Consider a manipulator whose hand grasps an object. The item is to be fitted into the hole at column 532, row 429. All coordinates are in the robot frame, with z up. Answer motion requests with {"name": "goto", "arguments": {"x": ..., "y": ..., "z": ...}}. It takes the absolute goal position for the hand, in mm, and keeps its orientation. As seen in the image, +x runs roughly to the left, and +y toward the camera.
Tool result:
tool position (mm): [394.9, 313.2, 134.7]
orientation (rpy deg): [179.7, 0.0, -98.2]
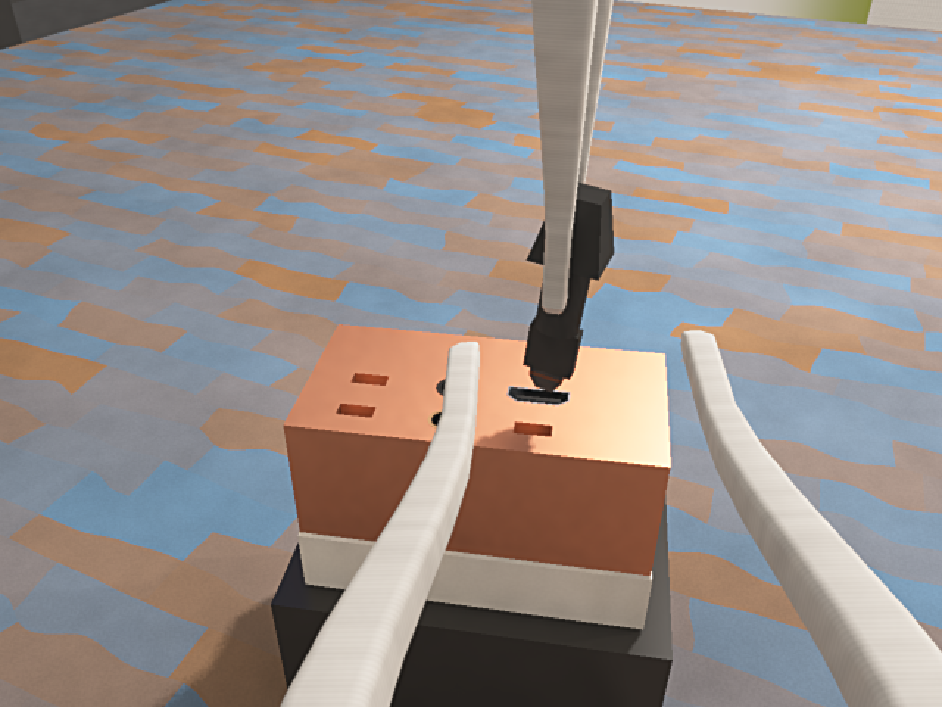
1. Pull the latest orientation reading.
[179.7, 0.0, -98.2]
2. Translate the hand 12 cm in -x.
{"name": "goto", "arguments": {"x": 274.9, "y": 313.2, "z": 134.7}}
